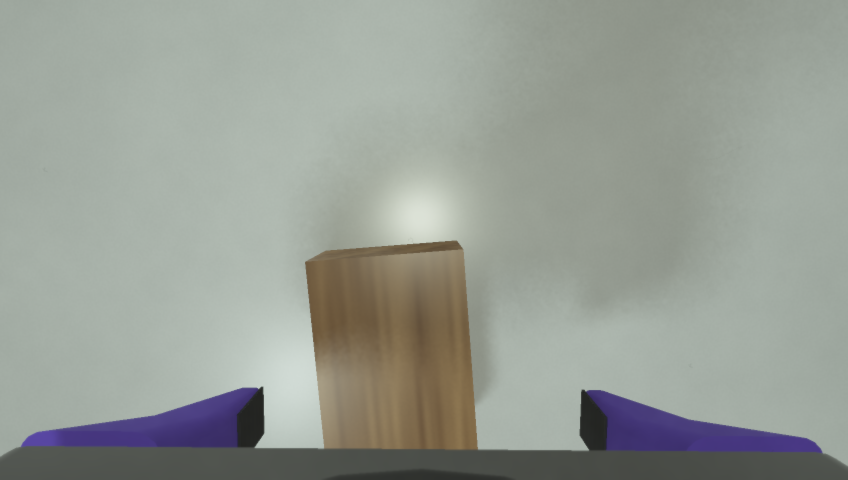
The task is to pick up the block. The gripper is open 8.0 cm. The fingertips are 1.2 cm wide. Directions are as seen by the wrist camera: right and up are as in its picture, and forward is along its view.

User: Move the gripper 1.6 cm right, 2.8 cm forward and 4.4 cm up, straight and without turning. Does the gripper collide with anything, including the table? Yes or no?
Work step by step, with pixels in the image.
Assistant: Path of the gripper's tip: [422, 411] to [475, 237]
Height above the table: 4.5 cm to 1.3 cm
After 2.9 cm, a finger hits the block at [312, 286].
Answer: Yes

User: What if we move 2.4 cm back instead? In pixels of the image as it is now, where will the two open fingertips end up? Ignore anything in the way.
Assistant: [224, 452] and [619, 455]

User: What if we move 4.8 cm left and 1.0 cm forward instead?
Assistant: [100, 396] and [392, 399]
